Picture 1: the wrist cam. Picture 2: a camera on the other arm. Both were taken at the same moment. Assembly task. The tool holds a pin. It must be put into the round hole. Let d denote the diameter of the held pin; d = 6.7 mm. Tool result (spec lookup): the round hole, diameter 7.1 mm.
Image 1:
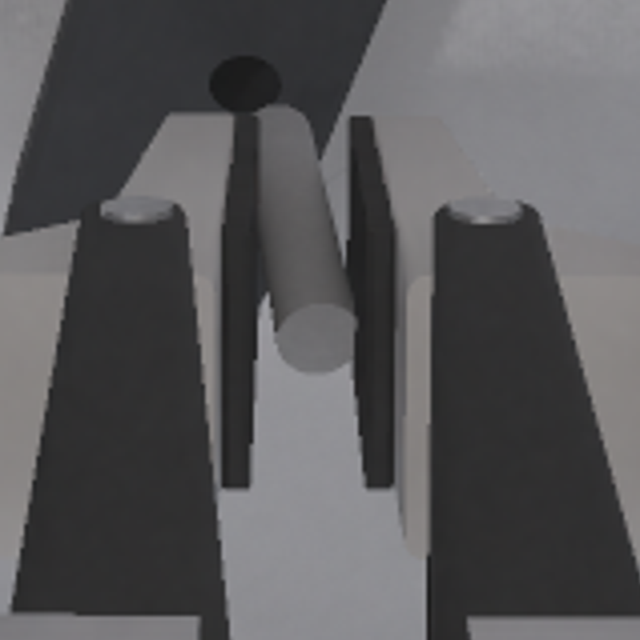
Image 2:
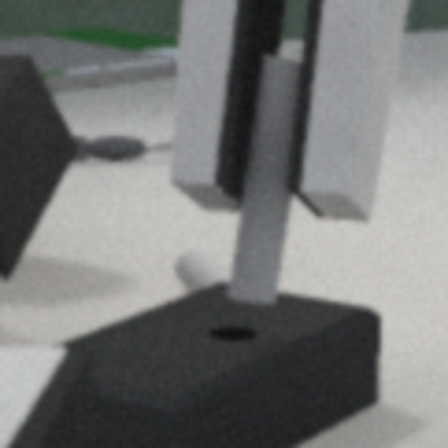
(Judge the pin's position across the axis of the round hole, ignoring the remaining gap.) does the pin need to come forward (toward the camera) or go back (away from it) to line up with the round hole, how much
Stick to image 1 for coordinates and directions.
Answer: forward, 1.7 mm

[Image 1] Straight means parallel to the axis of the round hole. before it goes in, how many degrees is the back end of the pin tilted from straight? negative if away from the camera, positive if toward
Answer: +9°

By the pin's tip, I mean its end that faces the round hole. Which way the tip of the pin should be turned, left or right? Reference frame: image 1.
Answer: It should be turned to the right.

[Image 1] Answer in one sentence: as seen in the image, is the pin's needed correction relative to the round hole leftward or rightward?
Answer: Its needed correction is leftward.
